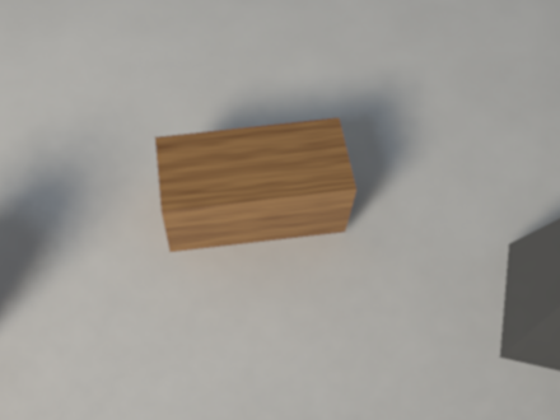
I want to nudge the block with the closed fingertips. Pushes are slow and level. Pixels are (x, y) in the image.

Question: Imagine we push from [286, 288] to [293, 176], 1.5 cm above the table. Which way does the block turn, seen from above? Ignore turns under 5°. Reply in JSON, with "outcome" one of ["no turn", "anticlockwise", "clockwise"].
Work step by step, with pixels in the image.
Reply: In the image, it goes mostly up.
The center of mass is at [253, 186]. Projected to the push's height, it's at [252, 190].
The push's line passes right of the center of mass.
Pushing up, right of the center of mass, turns it counterclockwise.
Answer: {"outcome": "anticlockwise"}
